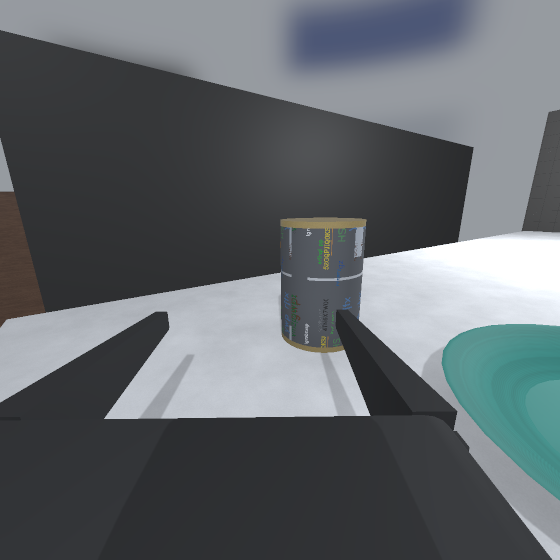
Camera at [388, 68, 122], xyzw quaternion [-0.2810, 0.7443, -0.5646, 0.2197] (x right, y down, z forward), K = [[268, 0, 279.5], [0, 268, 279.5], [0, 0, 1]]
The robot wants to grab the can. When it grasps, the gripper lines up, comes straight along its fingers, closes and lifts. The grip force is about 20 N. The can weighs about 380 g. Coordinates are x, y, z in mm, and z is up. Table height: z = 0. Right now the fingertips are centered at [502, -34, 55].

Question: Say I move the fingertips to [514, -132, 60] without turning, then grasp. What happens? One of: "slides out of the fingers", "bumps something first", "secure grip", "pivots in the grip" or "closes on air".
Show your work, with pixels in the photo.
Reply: Open fingertips: [267, 277] and [381, 276]
Their height above the table: 60 mm
Way in: clear.
The fingers overlap it by 28 mm from their tips.
Width at the pads: 71 mm
Once gripped, the pads press on it about 15° from head-on.
Weight: about 380 g
Center of mass: [320, 279]
The pads can hold that.
Answer: secure grip
